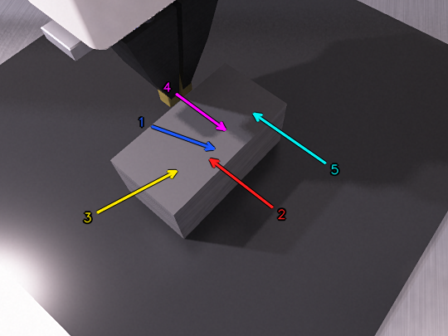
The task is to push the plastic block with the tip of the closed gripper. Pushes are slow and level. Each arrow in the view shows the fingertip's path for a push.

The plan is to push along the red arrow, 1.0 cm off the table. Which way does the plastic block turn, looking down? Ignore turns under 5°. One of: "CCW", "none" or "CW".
none
